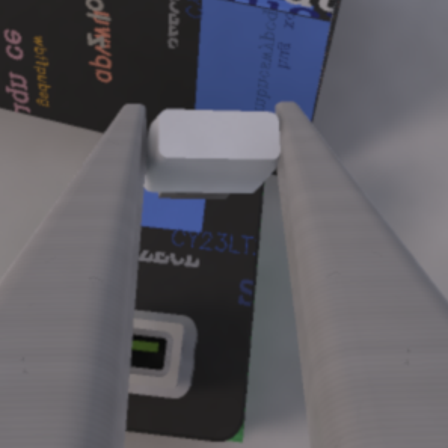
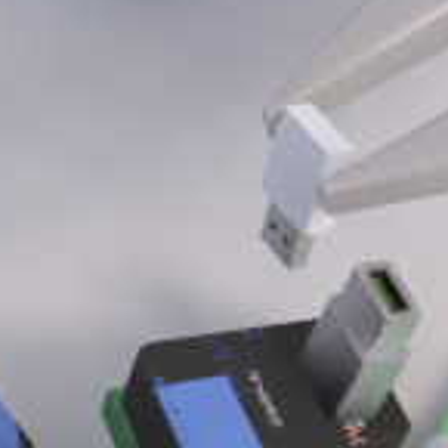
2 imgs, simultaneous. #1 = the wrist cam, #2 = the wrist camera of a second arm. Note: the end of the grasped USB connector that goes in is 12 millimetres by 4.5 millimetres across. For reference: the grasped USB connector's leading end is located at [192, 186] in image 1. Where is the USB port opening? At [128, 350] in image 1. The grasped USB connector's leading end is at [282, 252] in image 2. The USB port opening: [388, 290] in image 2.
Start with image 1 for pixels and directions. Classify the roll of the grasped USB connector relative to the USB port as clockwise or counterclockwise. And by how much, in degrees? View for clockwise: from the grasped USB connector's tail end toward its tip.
counterclockwise, 7 degrees
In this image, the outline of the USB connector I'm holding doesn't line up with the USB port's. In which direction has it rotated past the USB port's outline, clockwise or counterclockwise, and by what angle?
Counterclockwise, 7°.
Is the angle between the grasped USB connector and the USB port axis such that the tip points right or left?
left
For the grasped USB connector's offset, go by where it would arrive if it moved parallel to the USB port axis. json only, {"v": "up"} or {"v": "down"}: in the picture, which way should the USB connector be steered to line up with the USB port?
{"v": "down"}
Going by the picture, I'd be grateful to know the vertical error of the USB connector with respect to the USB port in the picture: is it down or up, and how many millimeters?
Up, 26.3 mm
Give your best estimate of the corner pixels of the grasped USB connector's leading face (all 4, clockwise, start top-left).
[158, 173], [225, 174], [226, 199], [157, 198]
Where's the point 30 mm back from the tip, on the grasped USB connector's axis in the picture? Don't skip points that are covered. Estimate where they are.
[217, 139]
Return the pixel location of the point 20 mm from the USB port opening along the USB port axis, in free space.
[115, 348]
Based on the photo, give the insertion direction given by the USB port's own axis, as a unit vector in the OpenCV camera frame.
[-0.02, 0.41, 0.91]
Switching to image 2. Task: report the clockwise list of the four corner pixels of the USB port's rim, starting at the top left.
[367, 271], [386, 269], [409, 309], [391, 312]
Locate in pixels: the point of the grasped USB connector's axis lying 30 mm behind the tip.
[316, 138]
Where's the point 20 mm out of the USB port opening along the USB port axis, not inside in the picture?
[420, 231]
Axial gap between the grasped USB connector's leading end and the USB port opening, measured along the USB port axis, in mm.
8.5 mm
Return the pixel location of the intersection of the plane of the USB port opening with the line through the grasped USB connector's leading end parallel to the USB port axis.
[270, 278]
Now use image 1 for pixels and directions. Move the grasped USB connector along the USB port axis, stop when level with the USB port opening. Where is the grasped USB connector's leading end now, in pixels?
[193, 196]
